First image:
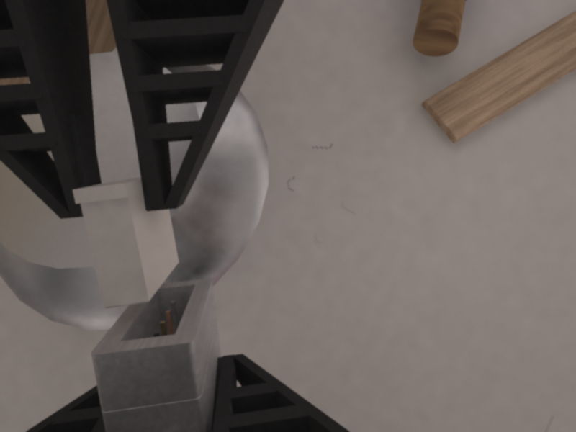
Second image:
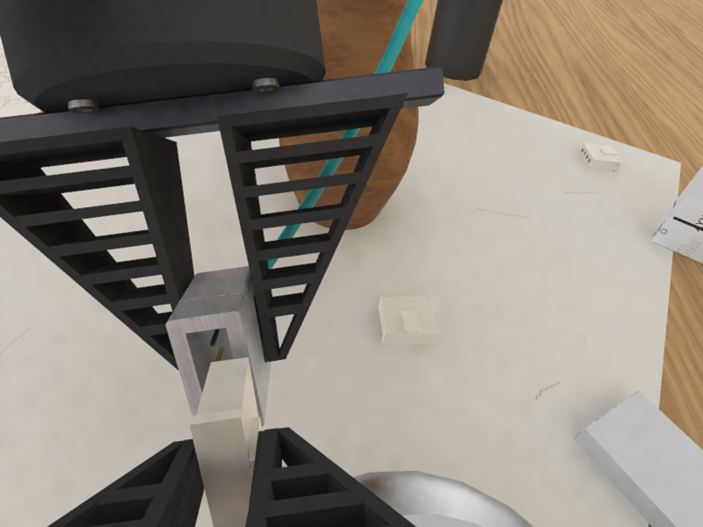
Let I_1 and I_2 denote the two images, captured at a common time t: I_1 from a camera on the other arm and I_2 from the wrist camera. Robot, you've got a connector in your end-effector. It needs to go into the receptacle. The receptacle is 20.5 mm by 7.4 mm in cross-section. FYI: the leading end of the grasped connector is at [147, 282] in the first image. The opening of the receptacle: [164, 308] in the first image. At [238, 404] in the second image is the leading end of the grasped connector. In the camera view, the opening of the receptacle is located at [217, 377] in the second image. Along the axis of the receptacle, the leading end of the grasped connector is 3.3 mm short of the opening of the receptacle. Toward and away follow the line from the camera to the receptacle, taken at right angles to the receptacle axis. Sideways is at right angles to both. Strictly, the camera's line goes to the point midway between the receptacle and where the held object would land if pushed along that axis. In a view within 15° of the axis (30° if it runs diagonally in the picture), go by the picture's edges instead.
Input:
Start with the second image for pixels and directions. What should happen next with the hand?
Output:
Turn the connector 2.5° counterclockwise, as seen from its tail end. Shift the connector 4.9 mm left and 2.8 mm closer to the camera. Then guide it straight in.
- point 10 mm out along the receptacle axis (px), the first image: [155, 250]
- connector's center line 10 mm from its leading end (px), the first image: [136, 228]
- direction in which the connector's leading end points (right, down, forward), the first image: [0.12, 0.98, 0.18]
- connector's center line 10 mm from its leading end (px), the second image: [232, 440]
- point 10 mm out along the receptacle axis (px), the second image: [207, 411]
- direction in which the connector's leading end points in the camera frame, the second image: [-0.15, -0.33, 0.93]
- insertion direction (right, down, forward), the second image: [-0.11, -0.34, 0.93]
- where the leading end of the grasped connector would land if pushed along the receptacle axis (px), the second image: [240, 393]
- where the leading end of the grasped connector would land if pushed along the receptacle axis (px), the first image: [150, 300]
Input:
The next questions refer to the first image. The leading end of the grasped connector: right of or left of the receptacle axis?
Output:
left
